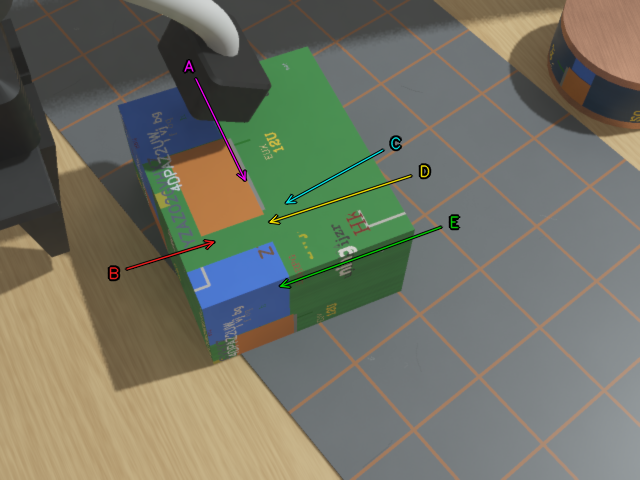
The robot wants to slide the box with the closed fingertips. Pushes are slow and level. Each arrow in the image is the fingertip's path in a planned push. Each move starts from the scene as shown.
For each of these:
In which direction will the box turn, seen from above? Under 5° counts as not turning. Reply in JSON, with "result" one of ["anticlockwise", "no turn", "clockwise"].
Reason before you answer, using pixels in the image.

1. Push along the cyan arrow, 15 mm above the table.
Center of mass: [262, 199]
Path: [382, 150] to [286, 202]
Looking along the push, its line passes 1 mm left of the center of mass.
That leaves almost no lever to turn it.
Answer: {"result": "no turn"}

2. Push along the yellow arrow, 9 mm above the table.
Center of mass: [262, 199]
Path: [410, 175] to [270, 221]
Looking along the push, its line passes 1 mm left of the center of mass.
That leaves almost no lever to turn it.
Answer: {"result": "no turn"}

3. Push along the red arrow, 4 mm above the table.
Center of mass: [262, 199]
Path: [126, 269] to [213, 242]
The line of the push goes through the center of mass.
That leaves almost no lever to turn it.
Answer: {"result": "no turn"}
